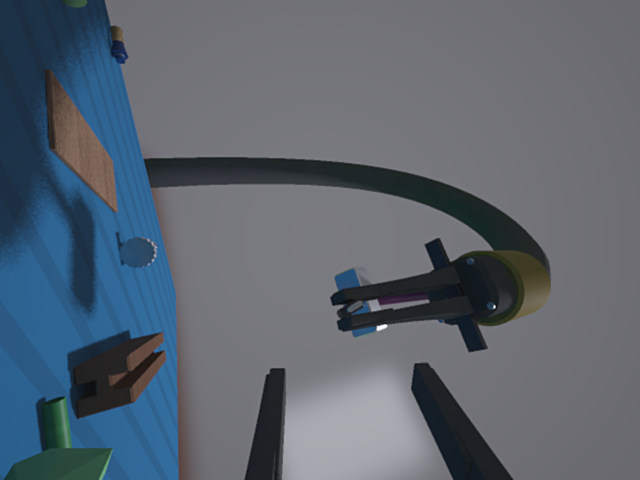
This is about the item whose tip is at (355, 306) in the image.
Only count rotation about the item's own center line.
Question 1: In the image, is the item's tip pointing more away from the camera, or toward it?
toward
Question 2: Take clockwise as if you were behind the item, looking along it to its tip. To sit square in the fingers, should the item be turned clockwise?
no
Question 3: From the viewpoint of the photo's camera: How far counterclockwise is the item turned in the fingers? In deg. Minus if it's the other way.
16
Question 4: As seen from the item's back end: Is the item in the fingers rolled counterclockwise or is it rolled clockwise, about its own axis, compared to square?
clockwise
